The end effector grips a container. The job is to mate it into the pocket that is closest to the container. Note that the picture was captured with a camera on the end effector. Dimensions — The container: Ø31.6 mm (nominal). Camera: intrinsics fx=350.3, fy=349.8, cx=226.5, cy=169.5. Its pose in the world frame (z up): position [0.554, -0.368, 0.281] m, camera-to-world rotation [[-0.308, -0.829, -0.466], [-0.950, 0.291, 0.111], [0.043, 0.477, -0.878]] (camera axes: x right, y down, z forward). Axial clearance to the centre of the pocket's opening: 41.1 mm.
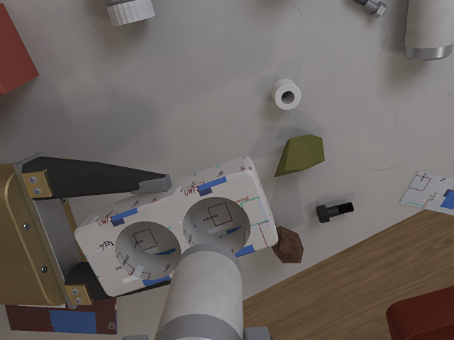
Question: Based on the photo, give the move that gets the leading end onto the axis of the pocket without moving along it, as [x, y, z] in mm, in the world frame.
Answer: [0.6, -2.2, -0.1]
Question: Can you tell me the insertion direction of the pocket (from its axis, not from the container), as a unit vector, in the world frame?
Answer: [-0.20, 0.00, -0.98]
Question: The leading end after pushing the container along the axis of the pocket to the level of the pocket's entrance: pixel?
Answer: (213, 230)
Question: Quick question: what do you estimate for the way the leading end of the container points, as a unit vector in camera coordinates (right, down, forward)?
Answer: [0.02, -0.30, 0.95]
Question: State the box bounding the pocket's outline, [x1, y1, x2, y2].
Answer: [182, 196, 250, 258]
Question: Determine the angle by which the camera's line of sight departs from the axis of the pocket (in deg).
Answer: 27°
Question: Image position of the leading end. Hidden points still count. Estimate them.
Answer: (208, 270)
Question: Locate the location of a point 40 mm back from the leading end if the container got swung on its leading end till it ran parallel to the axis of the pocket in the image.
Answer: (201, 331)
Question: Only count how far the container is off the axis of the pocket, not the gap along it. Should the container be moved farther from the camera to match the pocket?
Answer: No
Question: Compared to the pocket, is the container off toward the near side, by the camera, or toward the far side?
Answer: Toward the far side, 1 mm.
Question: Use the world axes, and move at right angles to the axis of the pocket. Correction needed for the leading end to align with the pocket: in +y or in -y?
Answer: -y
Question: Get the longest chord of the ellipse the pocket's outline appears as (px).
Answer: 68 px
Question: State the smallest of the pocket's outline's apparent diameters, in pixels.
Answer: 61 px
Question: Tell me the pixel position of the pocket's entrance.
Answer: (216, 228)
